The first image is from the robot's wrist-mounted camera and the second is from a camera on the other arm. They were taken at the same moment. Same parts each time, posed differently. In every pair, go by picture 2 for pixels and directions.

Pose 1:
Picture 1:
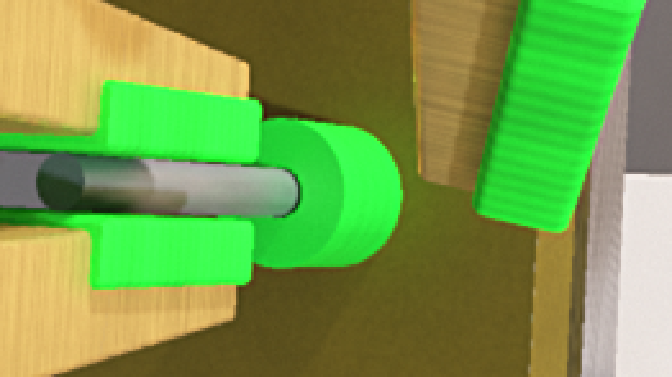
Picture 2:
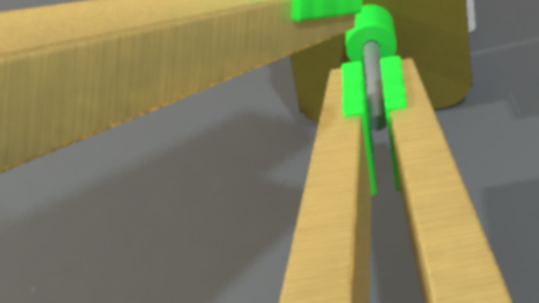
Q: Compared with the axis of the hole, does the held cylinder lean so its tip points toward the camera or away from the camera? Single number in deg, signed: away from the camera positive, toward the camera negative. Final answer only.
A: 0
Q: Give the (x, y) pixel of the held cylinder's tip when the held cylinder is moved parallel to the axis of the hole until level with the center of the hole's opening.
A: (371, 47)

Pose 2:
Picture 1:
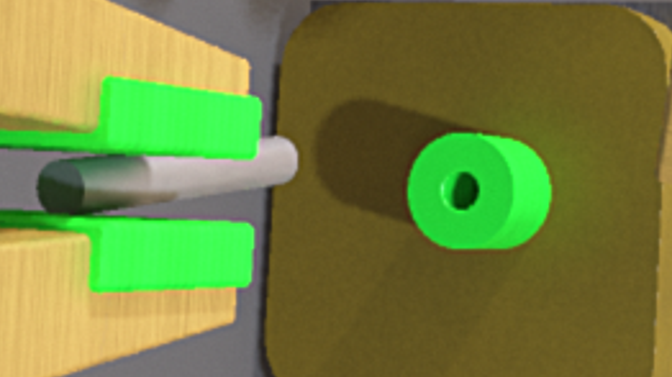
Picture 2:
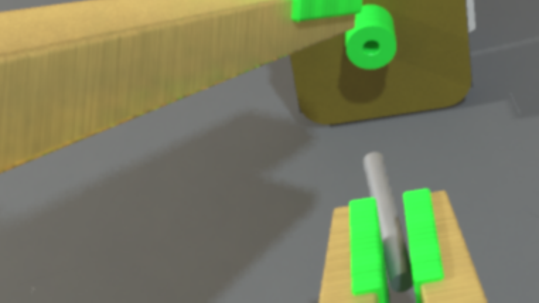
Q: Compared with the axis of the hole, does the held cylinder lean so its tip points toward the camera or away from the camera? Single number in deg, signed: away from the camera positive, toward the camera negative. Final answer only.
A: 0
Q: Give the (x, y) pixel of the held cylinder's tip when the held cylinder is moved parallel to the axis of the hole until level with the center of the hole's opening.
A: (364, 37)
